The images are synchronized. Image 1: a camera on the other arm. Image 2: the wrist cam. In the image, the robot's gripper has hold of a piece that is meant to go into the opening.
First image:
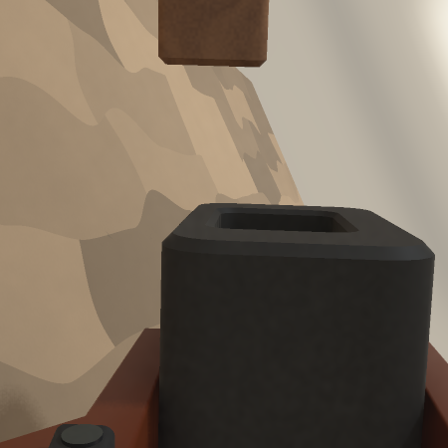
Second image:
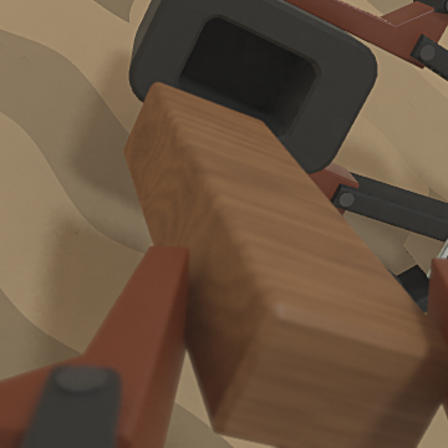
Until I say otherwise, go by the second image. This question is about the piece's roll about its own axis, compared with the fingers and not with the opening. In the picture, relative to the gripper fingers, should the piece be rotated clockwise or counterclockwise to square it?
It should be rotated counterclockwise.

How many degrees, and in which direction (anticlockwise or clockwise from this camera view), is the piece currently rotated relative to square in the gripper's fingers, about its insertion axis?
24°, clockwise

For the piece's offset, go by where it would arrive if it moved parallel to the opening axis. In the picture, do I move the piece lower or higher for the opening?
Move it higher in the picture.

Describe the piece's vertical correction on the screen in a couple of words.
Move it up

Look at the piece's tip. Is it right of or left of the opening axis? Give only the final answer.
Left

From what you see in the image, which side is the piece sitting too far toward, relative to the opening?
The left

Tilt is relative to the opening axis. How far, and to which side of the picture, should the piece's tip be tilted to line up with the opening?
9° to the right

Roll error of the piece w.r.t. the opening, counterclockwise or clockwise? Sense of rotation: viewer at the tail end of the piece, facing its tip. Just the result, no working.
Counterclockwise

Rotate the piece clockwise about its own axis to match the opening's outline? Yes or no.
Yes

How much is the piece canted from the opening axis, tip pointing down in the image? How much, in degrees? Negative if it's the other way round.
-4

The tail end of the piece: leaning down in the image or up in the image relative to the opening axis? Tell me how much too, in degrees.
Down, 4°
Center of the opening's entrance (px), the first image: [279, 218]
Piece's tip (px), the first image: [214, 62]
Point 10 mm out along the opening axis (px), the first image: [281, 161]
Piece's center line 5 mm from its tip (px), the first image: [215, 34]
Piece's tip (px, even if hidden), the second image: [194, 136]
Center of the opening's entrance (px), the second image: [247, 79]
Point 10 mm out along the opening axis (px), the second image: [252, 88]
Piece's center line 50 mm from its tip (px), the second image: [252, 238]
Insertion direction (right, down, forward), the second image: [-0.09, -0.25, 0.96]
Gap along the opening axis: 27.9 mm
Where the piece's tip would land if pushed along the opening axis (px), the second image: [189, 106]
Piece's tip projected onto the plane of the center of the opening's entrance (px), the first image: [210, 209]
